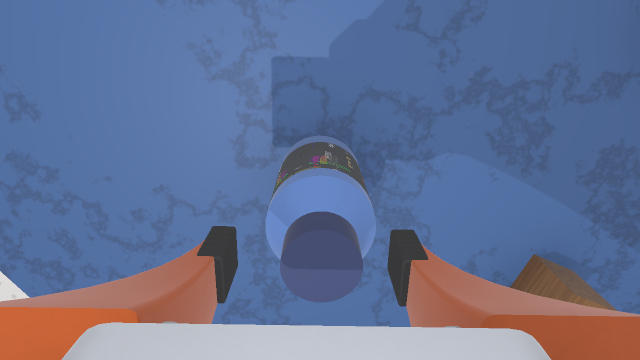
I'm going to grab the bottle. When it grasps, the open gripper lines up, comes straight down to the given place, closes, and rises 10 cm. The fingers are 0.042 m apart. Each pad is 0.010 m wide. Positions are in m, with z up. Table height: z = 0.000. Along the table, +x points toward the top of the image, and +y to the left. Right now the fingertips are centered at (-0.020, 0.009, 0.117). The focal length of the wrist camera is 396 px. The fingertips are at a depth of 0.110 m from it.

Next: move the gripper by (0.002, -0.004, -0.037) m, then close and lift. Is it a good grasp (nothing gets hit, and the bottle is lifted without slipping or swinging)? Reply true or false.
false

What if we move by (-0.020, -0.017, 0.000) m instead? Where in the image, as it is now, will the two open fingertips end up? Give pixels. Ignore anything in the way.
(301, 308) and (443, 310)

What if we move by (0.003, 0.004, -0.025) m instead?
(238, 203) and (364, 205)

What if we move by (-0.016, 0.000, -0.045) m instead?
(261, 228) and (367, 230)

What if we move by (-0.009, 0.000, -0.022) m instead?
(251, 240) and (376, 242)
